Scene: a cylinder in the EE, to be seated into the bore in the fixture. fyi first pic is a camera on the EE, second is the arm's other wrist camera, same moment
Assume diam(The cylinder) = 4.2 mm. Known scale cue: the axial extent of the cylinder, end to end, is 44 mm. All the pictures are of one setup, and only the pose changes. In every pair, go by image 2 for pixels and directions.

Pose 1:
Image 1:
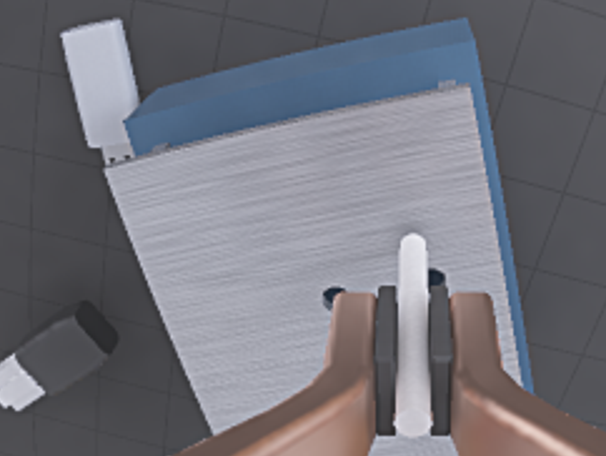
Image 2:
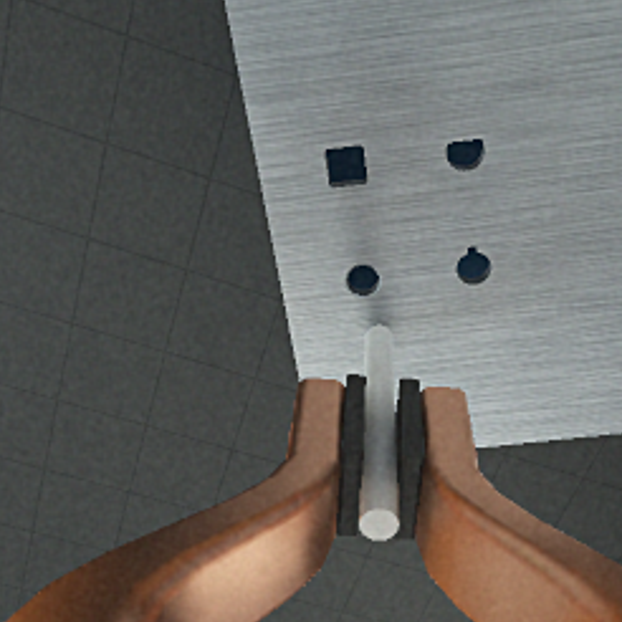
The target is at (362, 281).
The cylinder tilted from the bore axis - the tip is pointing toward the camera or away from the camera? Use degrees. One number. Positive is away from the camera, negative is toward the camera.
0.0
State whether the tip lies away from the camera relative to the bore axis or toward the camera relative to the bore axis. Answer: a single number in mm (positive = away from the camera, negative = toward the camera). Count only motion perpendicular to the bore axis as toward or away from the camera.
8
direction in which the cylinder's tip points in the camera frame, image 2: [0.00, -0.50, 0.87]

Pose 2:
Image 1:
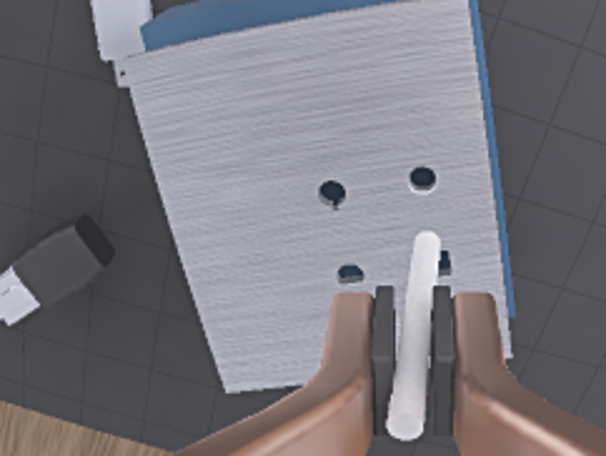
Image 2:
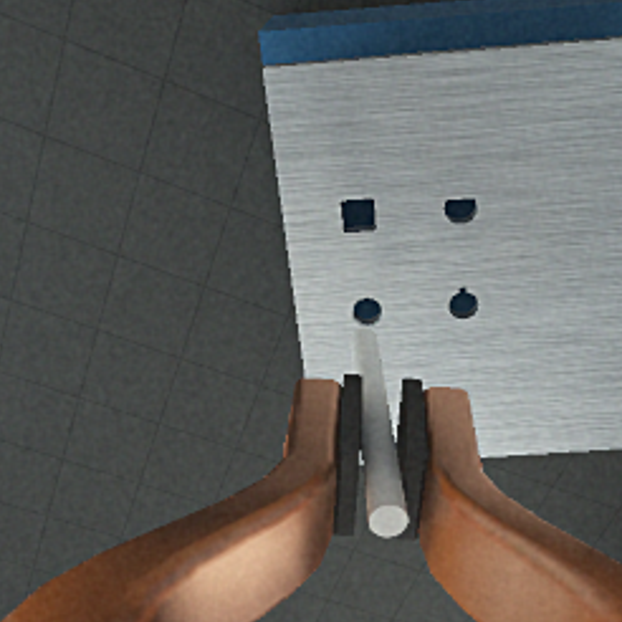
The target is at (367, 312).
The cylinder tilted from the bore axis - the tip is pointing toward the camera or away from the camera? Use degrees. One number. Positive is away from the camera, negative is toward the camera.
1.5
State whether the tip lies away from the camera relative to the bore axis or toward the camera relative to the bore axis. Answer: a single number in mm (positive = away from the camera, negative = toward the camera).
-4
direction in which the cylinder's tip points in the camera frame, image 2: [-0.07, -0.48, 0.87]
